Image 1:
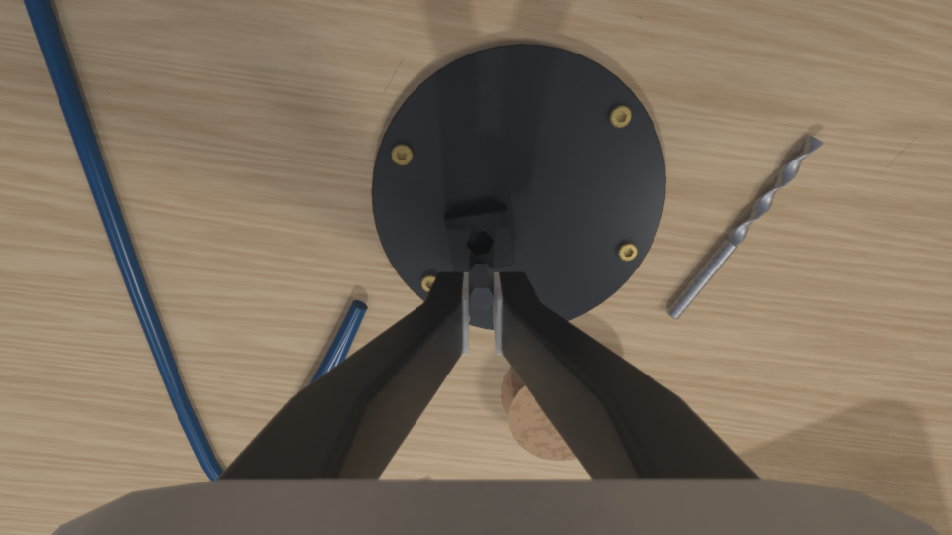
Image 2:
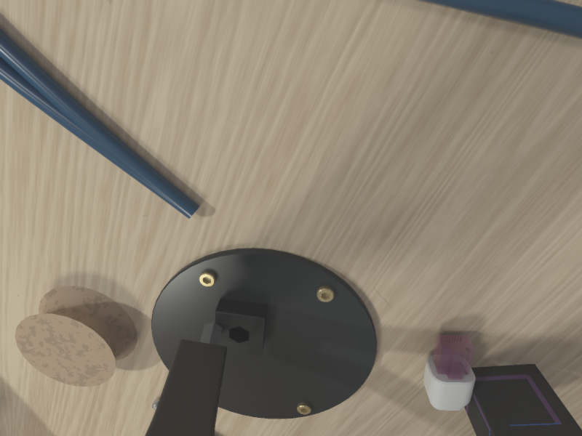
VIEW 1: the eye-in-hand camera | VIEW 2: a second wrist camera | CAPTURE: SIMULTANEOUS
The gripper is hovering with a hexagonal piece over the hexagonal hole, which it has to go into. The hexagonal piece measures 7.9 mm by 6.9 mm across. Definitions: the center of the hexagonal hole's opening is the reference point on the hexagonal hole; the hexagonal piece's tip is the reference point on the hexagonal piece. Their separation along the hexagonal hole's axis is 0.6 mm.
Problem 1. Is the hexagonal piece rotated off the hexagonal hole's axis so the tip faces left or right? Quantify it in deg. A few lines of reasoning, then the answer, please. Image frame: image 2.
Tip at [212, 329]
10 mm back along its center line: [207, 350]
If it were straight, that would be at [204, 349]
The difference has a component of 3.1 px right
At about 2.74 px/mm, that's 3.1 / 2.74 = 1.1 mm
Its rear end leans asin(1.1 / 10) = 6° that way, so its tip points left
=> left, 6°
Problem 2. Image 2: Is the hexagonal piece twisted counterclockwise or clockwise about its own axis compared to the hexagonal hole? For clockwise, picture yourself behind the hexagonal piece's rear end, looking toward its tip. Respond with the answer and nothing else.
clockwise
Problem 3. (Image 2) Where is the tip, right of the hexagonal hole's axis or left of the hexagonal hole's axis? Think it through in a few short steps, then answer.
Tip at [212, 329], hexagonal hole at [239, 334]
Gap along the axis ≈ 0.6 mm
Pushed straight in, it lands at [213, 328]
Its miss has a component of 26.7 px left
Scale that way ≈ 2.53 px/mm
Offset = 26.7 / 2.53 = 10.6 mm
=> left
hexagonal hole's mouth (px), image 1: [480, 243]
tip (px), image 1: [480, 273]
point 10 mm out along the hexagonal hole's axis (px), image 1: [480, 254]
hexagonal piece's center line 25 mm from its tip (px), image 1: [481, 298]
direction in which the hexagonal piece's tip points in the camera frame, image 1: [0.00, -0.28, 0.96]
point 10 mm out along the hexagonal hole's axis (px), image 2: [233, 355]
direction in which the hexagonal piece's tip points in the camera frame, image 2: [-0.02, -0.45, 0.89]
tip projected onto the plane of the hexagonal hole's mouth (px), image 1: [480, 272]
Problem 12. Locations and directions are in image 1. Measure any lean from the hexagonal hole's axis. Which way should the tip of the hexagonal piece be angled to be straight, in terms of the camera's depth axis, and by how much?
Toward the camera, 7°
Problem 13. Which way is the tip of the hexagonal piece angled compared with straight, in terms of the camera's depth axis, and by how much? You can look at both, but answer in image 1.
Away from the camera, 7°
